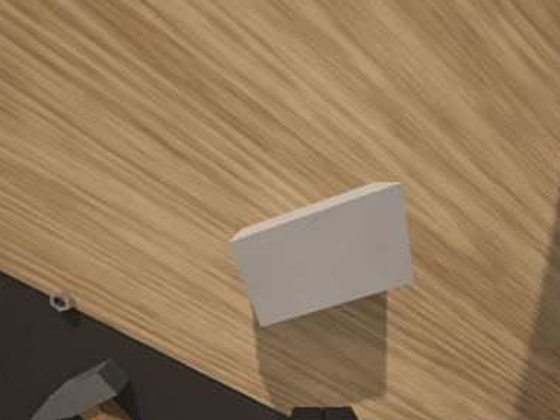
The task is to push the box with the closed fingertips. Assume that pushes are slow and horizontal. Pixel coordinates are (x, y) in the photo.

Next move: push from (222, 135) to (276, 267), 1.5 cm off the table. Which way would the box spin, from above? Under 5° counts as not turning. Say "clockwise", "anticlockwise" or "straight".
anticlockwise
